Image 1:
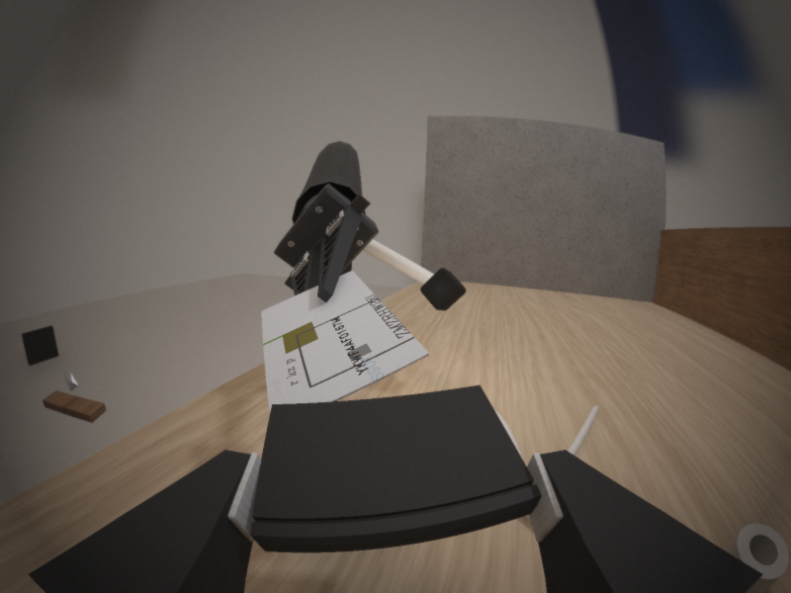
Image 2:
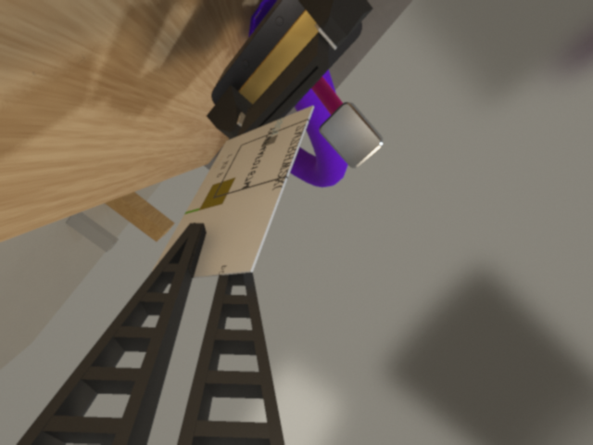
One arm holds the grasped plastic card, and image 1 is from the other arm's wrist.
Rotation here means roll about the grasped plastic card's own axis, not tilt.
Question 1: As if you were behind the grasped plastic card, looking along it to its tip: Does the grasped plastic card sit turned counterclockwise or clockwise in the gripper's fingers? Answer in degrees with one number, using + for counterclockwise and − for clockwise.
32

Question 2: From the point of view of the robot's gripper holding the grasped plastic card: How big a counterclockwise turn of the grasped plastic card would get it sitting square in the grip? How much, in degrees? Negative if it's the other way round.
-32

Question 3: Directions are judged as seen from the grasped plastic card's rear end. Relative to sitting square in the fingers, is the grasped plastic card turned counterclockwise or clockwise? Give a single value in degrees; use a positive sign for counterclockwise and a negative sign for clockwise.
32

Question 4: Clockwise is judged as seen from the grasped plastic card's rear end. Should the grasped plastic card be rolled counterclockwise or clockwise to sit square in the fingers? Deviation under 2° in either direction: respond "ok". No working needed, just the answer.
clockwise
